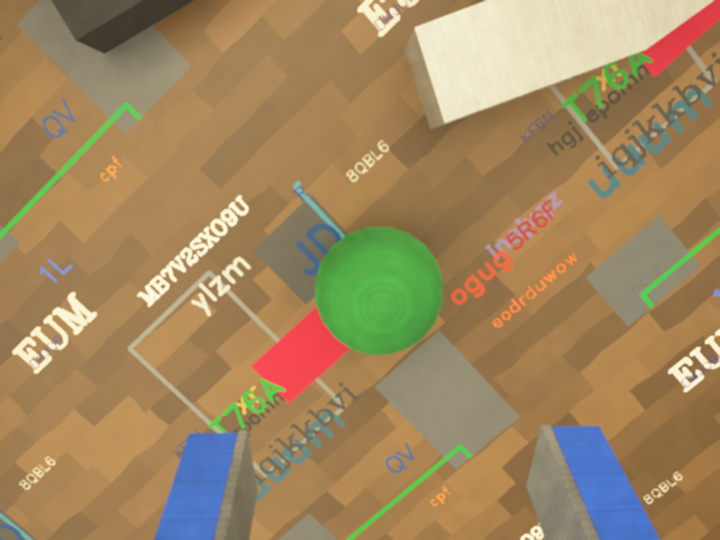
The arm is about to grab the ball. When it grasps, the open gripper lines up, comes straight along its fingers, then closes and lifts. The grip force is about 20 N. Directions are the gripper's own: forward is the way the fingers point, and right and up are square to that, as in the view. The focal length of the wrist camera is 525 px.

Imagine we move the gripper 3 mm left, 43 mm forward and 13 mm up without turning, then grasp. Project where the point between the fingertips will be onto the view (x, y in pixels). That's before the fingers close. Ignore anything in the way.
(375, 317)

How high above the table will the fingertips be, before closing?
35 mm

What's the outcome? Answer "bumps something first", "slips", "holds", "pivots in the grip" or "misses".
slips

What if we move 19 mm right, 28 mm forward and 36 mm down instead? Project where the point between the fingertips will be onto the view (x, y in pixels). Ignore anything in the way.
(440, 460)

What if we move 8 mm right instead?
(423, 457)

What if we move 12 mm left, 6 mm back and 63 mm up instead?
(340, 254)

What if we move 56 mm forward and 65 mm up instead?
(385, 139)

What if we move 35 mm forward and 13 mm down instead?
(384, 397)

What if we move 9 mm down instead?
(392, 481)

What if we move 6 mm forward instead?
(391, 438)
